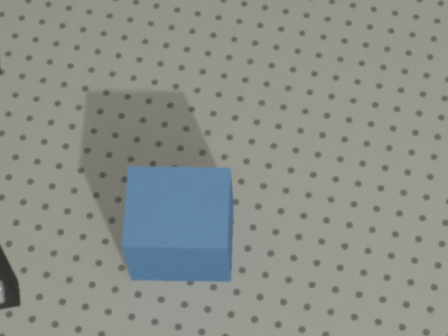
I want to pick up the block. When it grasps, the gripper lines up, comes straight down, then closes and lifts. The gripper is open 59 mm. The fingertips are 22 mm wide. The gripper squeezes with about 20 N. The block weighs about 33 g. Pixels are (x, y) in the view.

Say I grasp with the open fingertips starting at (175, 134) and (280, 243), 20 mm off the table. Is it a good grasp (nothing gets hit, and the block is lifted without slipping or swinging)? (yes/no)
no
